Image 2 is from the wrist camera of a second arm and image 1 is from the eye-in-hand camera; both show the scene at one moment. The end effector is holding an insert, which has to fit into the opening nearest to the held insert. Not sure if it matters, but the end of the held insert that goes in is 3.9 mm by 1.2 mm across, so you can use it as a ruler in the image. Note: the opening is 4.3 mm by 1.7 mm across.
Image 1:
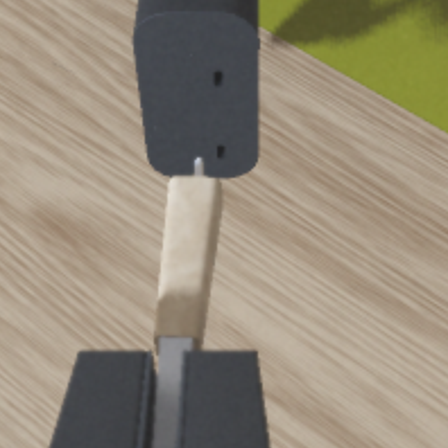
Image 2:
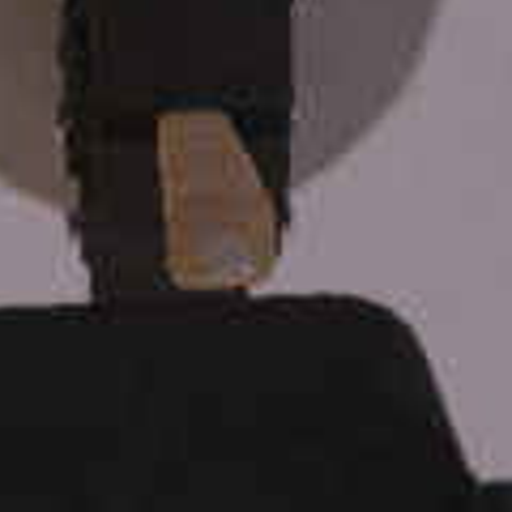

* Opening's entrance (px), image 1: (218, 79)
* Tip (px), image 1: (200, 162)
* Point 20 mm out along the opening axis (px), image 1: (215, 159)
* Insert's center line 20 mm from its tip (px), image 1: (187, 266)
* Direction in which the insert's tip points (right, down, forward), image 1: [0.03, -0.70, 0.71]
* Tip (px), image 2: (230, 270)
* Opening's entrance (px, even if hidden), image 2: (191, 396)
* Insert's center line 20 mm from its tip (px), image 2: (207, 188)
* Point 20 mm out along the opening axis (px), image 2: (174, 273)
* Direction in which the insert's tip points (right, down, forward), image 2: [0.03, 0.42, -0.91]
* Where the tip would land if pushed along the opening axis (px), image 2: (259, 422)
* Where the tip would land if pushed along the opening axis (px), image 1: (205, 60)
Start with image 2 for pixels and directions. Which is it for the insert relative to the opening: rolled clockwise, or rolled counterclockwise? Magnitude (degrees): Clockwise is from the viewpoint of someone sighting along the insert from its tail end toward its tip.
0°
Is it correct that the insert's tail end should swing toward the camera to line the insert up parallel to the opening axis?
Yes
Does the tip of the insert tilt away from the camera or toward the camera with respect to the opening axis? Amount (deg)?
Toward, 3°
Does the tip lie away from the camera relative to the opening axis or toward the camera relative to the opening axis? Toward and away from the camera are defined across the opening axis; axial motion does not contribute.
Away
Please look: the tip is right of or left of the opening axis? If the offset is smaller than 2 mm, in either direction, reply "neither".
Right
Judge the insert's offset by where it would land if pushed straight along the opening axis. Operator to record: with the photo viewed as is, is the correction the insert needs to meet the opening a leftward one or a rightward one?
Leftward
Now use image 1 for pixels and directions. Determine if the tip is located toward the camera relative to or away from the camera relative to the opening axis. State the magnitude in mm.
Toward, 5 mm
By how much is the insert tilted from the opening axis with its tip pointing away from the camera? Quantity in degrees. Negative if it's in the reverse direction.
-1
